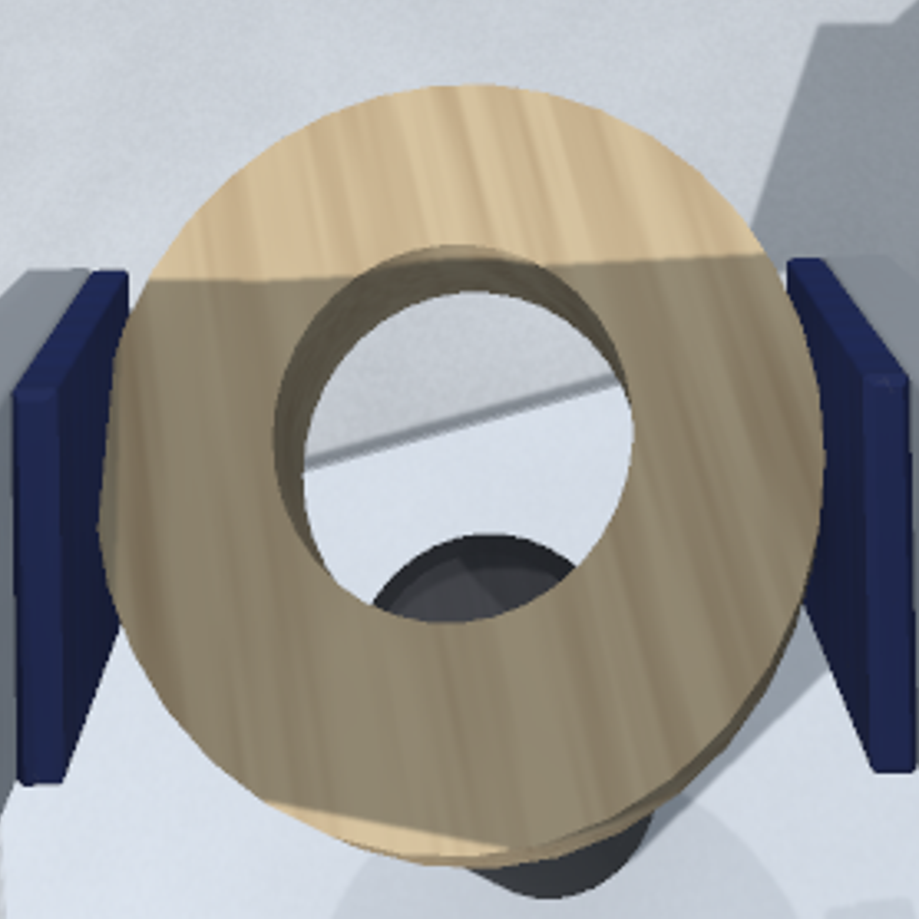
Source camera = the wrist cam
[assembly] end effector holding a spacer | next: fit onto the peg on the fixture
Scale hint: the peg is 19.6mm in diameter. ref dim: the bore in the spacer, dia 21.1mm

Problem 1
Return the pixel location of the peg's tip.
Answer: x=485, y=686
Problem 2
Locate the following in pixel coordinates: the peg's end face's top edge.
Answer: x=483, y=554
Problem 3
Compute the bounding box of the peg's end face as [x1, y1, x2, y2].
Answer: [364, 554, 606, 830]
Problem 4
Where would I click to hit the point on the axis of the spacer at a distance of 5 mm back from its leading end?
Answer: x=459, y=440
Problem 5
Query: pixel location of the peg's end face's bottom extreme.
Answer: x=487, y=831
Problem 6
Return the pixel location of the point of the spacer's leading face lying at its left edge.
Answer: x=139, y=473
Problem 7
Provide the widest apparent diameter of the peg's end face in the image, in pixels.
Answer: 277
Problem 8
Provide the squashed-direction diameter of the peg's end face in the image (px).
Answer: 242
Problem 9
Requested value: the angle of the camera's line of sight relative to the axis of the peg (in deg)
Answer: 10
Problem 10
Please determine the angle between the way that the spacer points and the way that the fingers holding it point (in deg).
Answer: 37
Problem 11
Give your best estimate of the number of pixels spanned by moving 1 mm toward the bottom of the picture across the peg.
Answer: 17.0
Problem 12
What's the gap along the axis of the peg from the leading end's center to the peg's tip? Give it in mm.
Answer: Unclear when looking along the axis: roughly 8 to 23 mm. A look from the side would settle it.
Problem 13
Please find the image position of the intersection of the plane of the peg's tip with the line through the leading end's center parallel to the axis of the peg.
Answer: x=500, y=522
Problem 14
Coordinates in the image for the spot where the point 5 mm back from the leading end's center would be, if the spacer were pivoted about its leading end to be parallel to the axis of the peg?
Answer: x=458, y=440
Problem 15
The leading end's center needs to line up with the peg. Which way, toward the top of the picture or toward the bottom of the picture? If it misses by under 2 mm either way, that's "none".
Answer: Down
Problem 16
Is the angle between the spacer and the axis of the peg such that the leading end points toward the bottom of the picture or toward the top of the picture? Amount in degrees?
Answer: 0 degrees
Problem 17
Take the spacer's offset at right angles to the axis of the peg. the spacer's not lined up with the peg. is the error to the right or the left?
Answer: to the right
